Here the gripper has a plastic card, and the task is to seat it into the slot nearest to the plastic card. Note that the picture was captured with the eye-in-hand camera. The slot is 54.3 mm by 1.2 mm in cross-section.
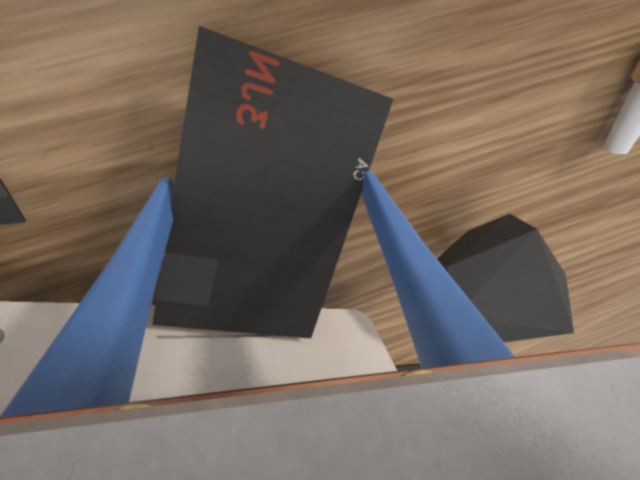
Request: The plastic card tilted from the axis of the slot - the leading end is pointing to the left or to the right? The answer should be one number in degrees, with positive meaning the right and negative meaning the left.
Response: 3
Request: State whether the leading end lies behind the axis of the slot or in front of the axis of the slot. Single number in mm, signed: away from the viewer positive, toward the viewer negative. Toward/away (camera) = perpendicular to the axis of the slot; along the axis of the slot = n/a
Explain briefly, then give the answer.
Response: Leading end at (237, 332), slot at (240, 335)
Gap along the axis ≈ 4.1 mm
Pushed straight in, it lands at (235, 339)
Its miss has a component of 5.0 px toward the viewer
Scale that way ≈ 2.31 px/mm
Offset = 5.0 / 2.31 = 2.2 mm
Final answer: -2.2
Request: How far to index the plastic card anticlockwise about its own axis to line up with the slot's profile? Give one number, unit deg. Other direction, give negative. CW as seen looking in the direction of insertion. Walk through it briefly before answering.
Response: Across its leading end, its midline runs from (157, 325) to (307, 338)
Matched to the slot, that would run from (155, 331) to (305, 332)
So it's rolled about 7° clockwise
Final answer: 7
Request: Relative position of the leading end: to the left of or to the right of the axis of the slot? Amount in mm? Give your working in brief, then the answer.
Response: Leading end at (237, 332), slot at (240, 335)
Gap along the axis ≈ 4.1 mm
Pushed straight in, it lands at (235, 339)
Its miss has a component of 3.8 px to the left
Scale that way ≈ 2.85 px/mm
Offset = 3.8 / 2.85 = 1.3 mm
Final answer: Left, 1.3 mm
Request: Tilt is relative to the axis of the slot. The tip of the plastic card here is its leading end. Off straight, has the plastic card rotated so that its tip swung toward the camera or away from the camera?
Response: Toward the camera
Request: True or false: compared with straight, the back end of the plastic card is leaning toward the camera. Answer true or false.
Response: false
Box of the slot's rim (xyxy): [160, 333, 307, 338]
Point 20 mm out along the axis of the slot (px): (253, 296)
